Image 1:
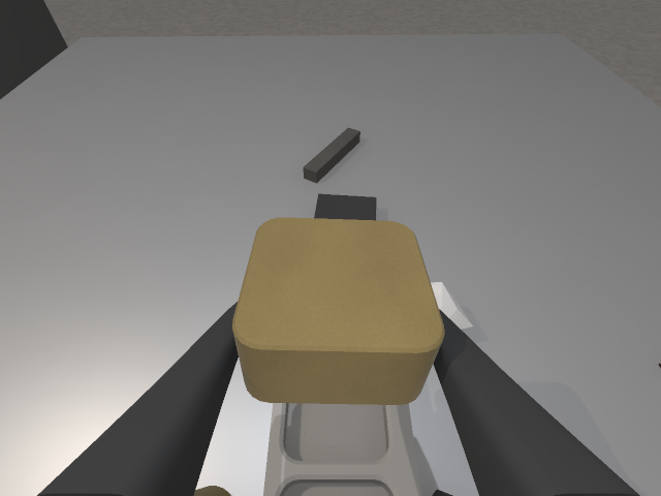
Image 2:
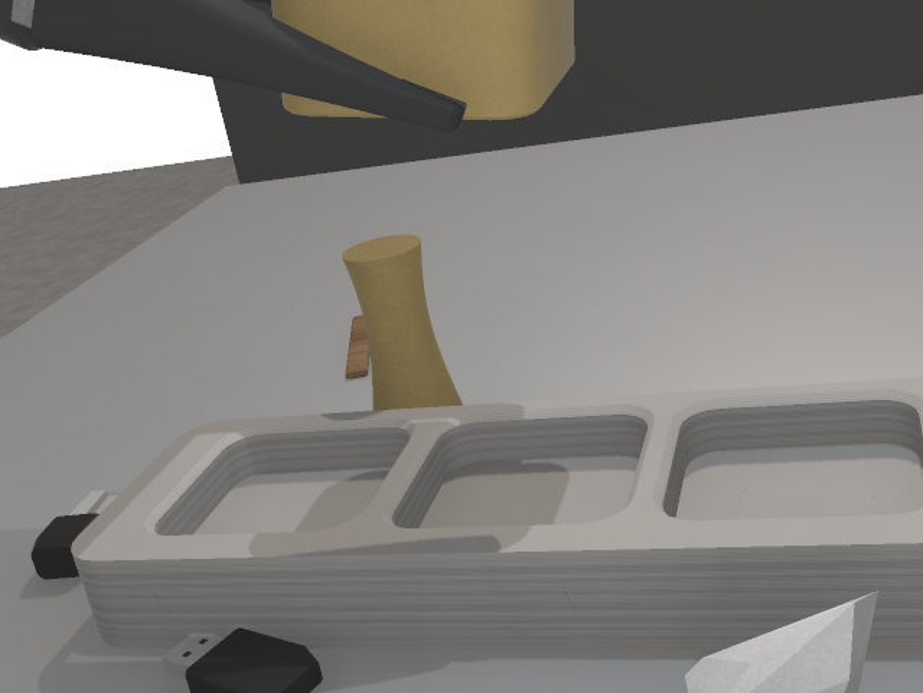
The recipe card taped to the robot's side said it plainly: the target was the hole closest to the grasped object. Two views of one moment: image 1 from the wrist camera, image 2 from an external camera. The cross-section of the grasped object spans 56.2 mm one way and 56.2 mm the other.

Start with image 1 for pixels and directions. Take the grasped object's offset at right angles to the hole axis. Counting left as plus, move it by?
-1.8 mm

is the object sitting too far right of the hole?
no

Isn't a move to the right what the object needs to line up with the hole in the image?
Yes

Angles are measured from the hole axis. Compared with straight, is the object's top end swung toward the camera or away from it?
The top end is swung away from the camera.

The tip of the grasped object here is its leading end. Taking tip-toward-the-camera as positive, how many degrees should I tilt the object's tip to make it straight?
-9 degrees

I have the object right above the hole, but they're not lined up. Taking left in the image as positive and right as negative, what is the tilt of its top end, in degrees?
-2°

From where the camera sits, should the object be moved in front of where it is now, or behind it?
behind

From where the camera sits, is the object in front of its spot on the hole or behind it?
in front
